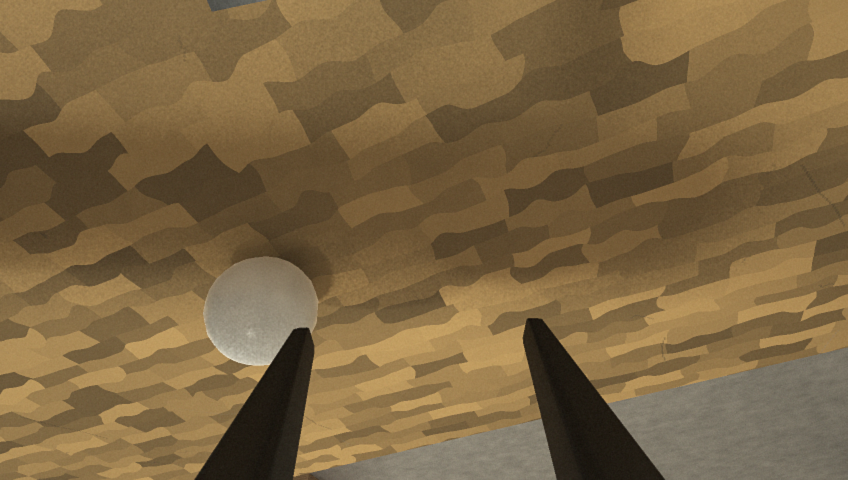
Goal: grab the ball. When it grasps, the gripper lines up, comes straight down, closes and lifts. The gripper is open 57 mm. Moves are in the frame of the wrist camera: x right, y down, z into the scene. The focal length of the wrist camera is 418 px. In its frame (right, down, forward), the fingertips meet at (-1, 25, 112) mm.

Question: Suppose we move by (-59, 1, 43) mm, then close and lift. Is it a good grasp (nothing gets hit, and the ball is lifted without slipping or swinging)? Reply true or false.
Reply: true

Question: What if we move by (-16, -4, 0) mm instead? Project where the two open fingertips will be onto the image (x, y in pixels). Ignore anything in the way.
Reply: (251, 321) and (464, 312)

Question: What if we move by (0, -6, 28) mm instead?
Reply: (334, 301) and (504, 294)

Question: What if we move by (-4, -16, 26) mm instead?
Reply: (322, 270) and (494, 263)

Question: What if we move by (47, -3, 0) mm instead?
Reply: (488, 325) and (698, 316)

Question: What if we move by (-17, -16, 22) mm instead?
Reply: (276, 272) and (455, 265)

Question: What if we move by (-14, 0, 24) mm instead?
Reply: (288, 320) and (463, 313)
